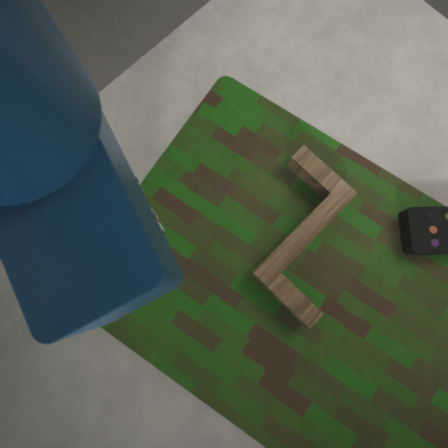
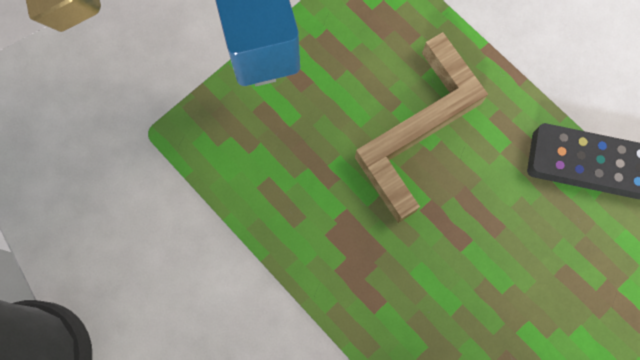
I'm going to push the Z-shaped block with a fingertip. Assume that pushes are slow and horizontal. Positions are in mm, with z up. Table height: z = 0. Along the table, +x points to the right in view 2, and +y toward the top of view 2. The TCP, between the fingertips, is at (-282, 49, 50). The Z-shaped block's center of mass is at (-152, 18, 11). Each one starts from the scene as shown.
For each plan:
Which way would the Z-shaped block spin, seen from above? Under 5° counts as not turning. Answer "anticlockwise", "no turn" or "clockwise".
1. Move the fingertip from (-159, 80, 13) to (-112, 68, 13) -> clockwise
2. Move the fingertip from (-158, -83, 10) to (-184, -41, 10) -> clockwise
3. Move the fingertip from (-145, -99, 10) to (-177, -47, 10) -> clockwise
